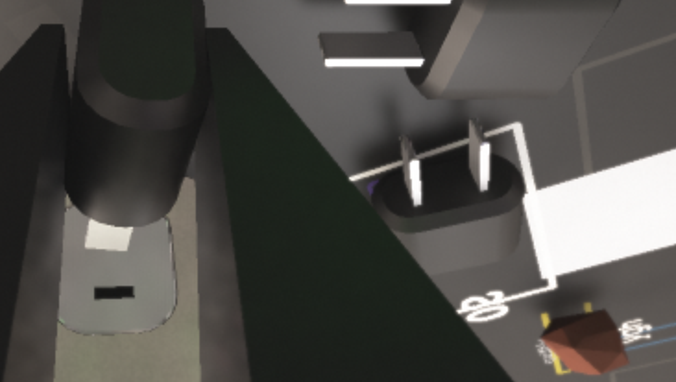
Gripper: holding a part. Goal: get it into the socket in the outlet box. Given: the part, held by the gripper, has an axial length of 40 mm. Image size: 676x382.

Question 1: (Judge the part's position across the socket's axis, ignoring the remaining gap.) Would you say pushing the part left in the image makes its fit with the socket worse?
Yes

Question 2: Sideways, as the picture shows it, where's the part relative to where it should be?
Too far left

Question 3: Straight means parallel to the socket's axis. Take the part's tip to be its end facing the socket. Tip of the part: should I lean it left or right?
Right.

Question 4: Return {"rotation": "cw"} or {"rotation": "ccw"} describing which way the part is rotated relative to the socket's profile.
{"rotation": "cw"}

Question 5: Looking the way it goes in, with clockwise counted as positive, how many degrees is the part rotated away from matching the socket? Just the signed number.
+4

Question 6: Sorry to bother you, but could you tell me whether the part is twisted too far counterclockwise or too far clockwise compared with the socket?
Clockwise

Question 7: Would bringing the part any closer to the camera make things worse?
Yes
